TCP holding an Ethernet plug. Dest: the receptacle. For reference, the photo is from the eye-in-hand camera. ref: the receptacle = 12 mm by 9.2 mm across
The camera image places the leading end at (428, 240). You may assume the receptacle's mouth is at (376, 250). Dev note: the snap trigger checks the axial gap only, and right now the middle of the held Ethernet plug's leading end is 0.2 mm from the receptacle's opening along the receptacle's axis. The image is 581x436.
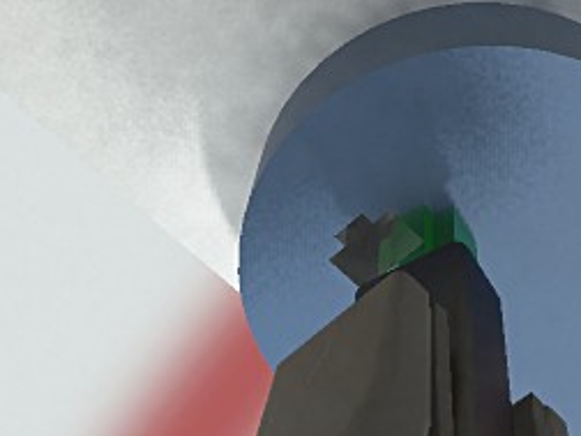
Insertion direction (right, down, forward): [0.02, -0.62, 0.79]
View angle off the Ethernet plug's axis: 29°
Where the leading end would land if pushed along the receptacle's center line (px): (428, 239)

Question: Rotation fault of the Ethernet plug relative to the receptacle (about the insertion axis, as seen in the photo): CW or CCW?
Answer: CW

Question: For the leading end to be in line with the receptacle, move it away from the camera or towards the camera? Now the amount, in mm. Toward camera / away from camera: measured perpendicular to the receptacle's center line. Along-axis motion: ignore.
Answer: 2 mm away

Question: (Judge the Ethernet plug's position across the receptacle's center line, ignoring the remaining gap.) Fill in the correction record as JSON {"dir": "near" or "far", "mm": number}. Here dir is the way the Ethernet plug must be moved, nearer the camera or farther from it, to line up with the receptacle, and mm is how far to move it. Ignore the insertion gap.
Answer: {"dir": "far", "mm": 2}
